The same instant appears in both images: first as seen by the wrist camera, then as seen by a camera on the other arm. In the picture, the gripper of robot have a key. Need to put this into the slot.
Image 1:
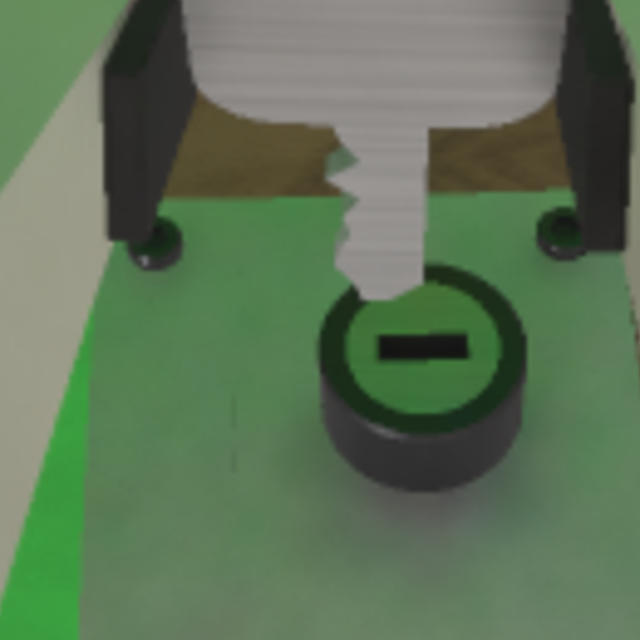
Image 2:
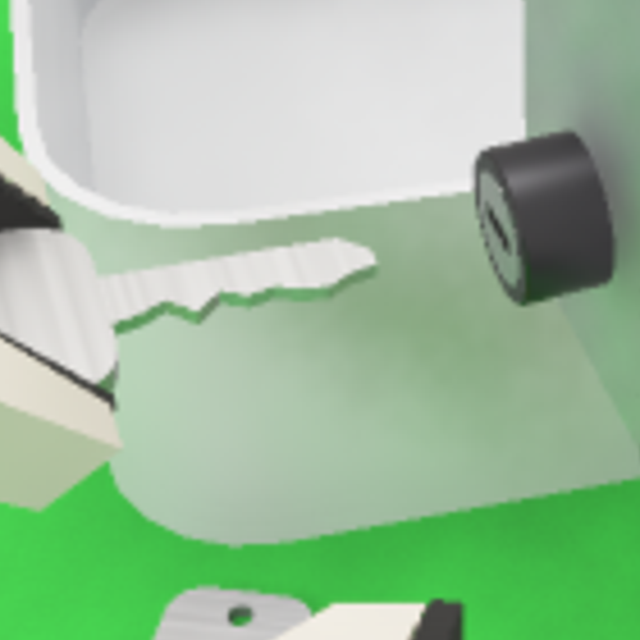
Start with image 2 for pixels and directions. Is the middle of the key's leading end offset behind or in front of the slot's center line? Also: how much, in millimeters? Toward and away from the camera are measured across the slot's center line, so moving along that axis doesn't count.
5.0 mm in front
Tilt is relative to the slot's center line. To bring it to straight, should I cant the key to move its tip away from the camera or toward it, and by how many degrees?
Tip toward the camera, 3°
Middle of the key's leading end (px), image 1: (376, 288)
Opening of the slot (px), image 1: (422, 347)
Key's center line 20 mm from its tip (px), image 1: (375, 161)
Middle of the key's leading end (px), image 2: (373, 262)
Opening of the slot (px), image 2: (498, 229)
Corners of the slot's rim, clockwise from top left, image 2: (486, 197), (510, 242), (511, 260), (487, 216)
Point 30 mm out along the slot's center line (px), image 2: (226, 295)
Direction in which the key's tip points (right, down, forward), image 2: [0.89, -0.19, 0.41]
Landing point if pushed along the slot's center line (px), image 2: (510, 229)
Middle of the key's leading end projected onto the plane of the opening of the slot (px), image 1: (379, 381)
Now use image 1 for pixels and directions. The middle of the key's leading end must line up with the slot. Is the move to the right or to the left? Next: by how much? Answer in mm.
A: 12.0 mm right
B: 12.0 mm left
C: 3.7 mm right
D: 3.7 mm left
C
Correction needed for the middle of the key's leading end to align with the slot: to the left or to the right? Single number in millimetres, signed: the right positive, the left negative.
3.7
